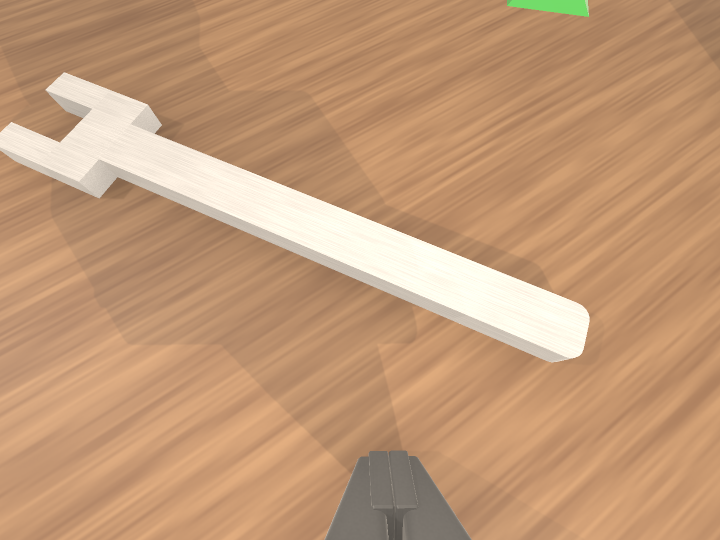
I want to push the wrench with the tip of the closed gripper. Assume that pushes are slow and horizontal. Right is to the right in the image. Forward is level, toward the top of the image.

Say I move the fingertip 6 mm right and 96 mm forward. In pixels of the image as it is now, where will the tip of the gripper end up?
(394, 213)

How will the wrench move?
It slides, and turns counterclockwise by about 15° (seen from above).
